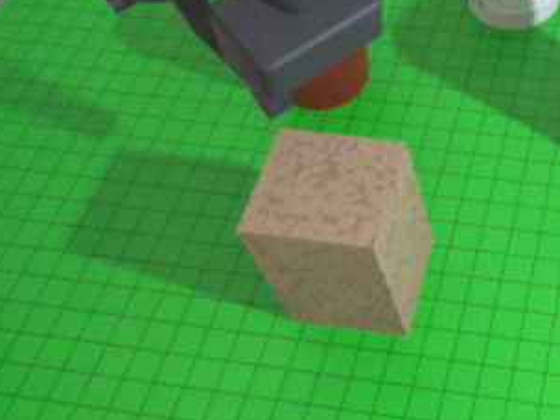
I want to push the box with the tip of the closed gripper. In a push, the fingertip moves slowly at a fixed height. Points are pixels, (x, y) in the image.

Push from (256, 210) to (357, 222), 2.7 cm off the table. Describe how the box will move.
It slides, and turns clockwise by about 40° (seen from above).
